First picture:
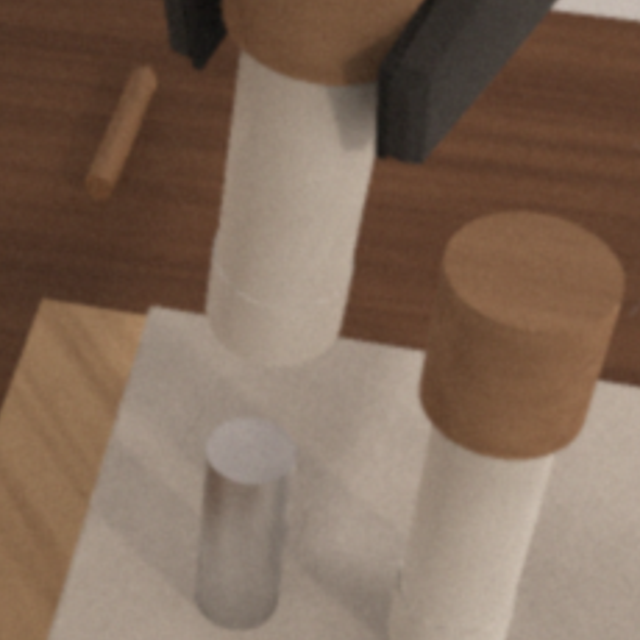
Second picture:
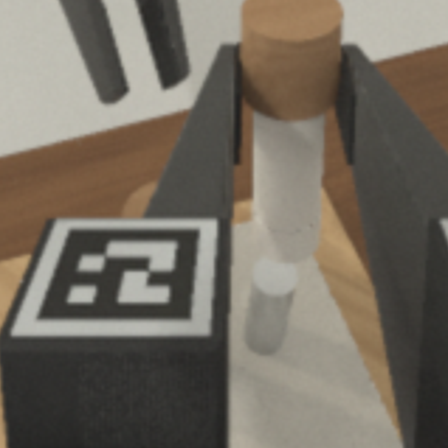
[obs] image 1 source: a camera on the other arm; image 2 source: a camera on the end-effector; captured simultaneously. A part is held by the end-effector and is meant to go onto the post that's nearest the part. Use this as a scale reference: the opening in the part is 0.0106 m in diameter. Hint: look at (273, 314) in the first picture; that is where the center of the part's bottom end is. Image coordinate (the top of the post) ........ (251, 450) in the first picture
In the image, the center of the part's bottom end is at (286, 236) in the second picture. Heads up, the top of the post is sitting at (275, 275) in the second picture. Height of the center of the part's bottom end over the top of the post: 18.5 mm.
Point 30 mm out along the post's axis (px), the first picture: (272, 244)
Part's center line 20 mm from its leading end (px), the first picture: (296, 181)
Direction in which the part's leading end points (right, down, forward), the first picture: [-0.11, 0.55, 0.83]
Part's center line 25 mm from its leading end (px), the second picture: (288, 150)
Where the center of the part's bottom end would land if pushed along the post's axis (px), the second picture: (276, 285)
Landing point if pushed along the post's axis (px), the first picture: (260, 436)

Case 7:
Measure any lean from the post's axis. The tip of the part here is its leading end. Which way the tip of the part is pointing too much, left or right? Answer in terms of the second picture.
It points too much to the right.

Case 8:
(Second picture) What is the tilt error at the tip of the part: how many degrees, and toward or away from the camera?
5° toward the camera

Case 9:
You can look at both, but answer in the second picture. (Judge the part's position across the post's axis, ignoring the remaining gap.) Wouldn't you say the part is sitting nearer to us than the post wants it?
Yes

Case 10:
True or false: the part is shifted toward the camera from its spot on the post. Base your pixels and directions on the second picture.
True
